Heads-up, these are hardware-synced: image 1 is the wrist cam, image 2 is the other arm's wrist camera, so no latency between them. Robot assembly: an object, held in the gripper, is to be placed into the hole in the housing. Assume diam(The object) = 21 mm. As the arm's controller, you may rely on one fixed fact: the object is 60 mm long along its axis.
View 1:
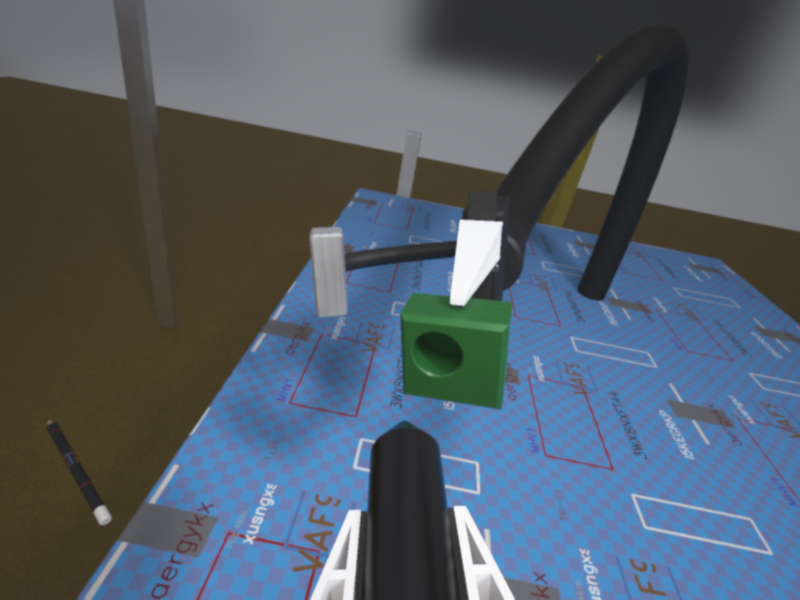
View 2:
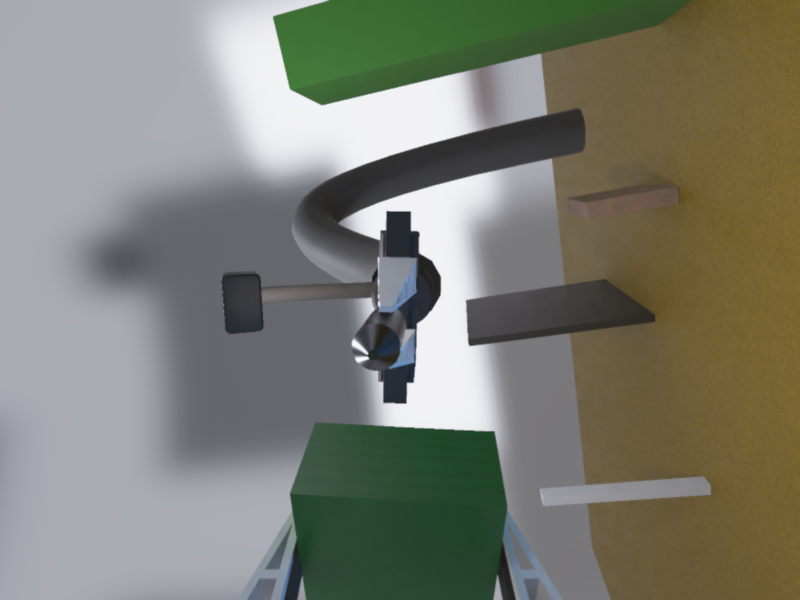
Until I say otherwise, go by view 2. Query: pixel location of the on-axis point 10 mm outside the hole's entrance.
(390, 442)

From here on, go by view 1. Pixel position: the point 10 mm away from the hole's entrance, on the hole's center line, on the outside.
(431, 367)

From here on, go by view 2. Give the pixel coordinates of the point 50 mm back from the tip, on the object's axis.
(384, 329)

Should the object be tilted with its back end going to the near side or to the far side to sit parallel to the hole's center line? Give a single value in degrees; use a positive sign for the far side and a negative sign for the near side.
-17

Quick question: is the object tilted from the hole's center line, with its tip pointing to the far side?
No

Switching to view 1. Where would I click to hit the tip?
(404, 425)

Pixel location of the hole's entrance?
(436, 355)

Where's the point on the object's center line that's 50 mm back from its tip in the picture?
(410, 580)

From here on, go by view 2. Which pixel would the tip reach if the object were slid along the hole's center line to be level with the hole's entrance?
(345, 473)

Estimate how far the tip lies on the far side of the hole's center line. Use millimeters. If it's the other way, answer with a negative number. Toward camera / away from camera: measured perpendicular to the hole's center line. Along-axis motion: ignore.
4

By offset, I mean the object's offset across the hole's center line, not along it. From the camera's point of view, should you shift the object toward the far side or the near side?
The near side

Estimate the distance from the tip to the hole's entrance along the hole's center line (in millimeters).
60 mm

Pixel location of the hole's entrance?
(387, 469)

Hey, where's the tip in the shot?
(372, 355)

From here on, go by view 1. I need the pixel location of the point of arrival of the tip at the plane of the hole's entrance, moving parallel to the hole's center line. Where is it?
(442, 333)
